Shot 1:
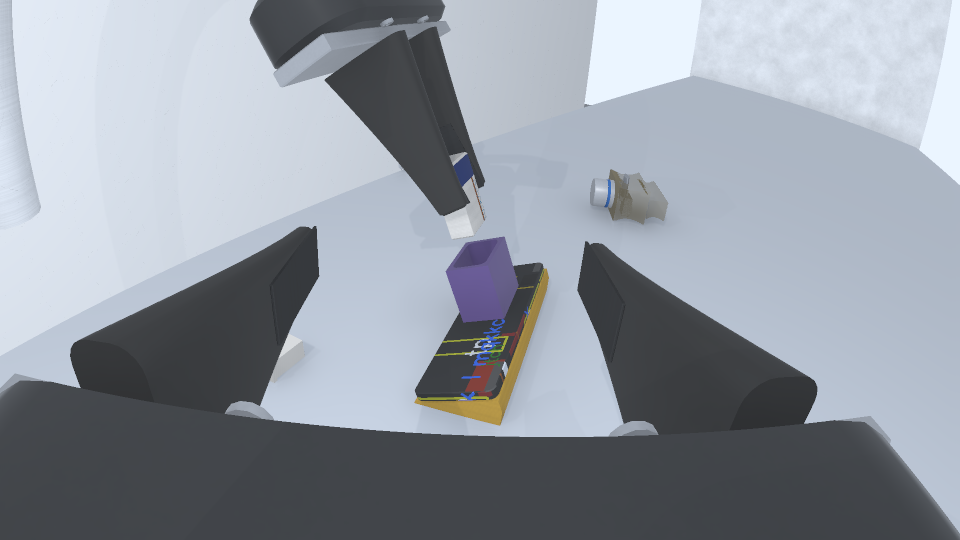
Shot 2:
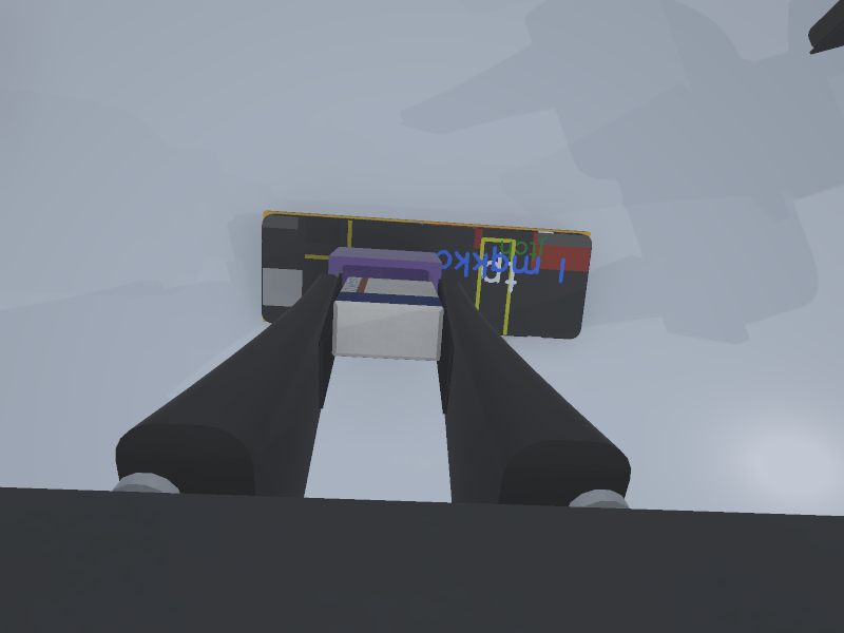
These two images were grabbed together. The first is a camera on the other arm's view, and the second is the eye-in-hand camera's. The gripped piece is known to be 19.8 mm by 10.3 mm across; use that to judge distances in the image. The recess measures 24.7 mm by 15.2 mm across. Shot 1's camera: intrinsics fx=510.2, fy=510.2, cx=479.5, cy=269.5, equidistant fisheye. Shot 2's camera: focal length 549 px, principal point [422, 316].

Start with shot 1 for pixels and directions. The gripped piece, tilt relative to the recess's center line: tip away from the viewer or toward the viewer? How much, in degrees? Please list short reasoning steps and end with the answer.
If it were straight, the gripped piece would be seen about 71° from end-on
It's seen about 71° from end-on
Its tail end leans 71 - 71 = 0°
Answer: 0°
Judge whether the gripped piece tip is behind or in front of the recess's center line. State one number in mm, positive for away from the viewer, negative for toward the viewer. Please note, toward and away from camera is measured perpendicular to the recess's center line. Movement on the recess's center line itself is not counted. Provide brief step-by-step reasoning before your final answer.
Tip at [470, 229], recess at [476, 253]
Gap along the axis ≈ 11.8 mm
Pushed straight in, it lands at [477, 254]
Its miss has a component of 1.6 px toward the viewer
Scale that way ≈ 0.85 px/mm
Offset = 1.6 / 0.85 = 1.9 mm
Answer: -1.9
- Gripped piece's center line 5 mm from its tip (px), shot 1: [466, 218]
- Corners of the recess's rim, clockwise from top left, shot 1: [468, 243], [499, 238], [484, 263], [451, 268]
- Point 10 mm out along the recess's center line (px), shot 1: [469, 232]
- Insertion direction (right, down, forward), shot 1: [0.28, 0.88, 0.40]
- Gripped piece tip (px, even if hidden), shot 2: [389, 300]
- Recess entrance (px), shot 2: [383, 296]
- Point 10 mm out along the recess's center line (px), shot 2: [383, 304]
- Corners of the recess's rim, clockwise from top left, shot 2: [336, 264], [433, 270], [429, 327], [334, 322]
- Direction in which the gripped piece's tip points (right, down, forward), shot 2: [-0.05, -0.21, 0.98]
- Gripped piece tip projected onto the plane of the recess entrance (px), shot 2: [389, 291]
